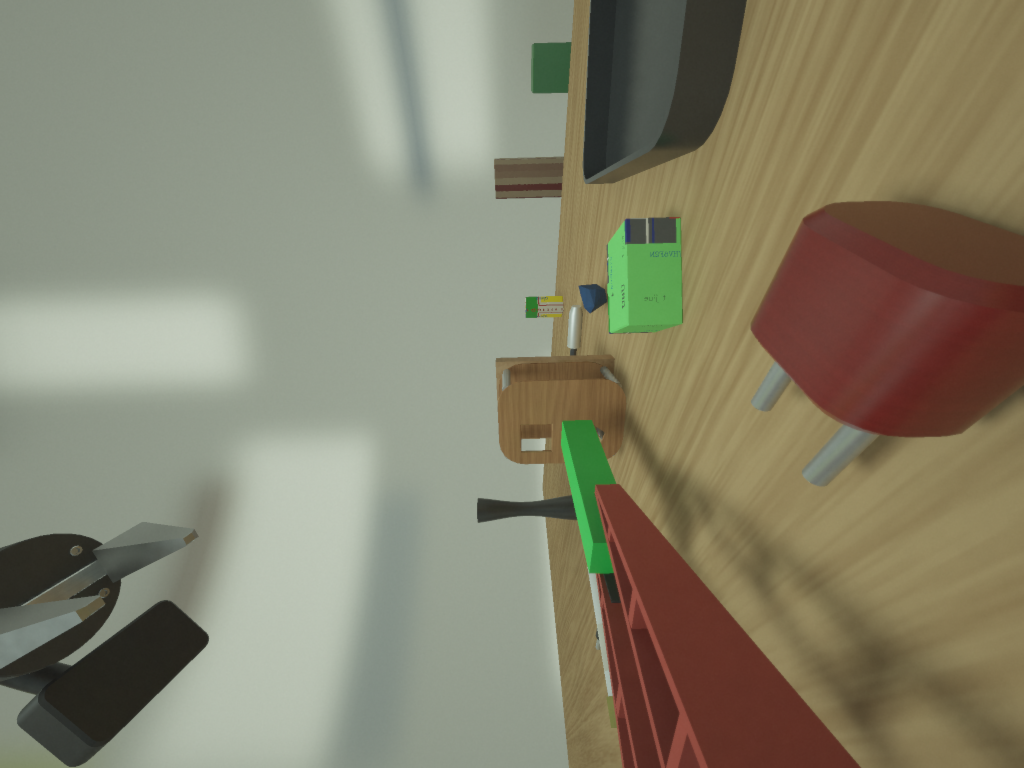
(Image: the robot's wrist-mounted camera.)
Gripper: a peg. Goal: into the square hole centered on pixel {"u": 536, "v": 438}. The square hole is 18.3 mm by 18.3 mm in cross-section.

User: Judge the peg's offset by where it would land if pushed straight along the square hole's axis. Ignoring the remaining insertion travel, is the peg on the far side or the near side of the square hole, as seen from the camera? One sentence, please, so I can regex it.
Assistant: It is on the near side.
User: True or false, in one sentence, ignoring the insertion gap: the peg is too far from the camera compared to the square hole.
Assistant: False, it is not too far from the camera.
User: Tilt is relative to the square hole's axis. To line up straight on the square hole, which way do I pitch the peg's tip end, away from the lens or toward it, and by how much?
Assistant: Away from the lens, 5.7°
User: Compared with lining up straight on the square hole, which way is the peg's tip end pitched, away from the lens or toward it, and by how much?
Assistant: Toward the lens, 5.7°
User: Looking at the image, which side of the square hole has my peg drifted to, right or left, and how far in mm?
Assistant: Right, 22.9 mm
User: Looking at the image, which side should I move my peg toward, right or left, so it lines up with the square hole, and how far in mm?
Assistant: Left, 22.9 mm
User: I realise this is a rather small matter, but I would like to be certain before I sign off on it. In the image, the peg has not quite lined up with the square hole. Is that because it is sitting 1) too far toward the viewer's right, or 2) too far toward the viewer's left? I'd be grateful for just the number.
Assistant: 1
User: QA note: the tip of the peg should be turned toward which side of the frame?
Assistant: Left
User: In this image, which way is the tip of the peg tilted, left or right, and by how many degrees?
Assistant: Right, 1.7 degrees
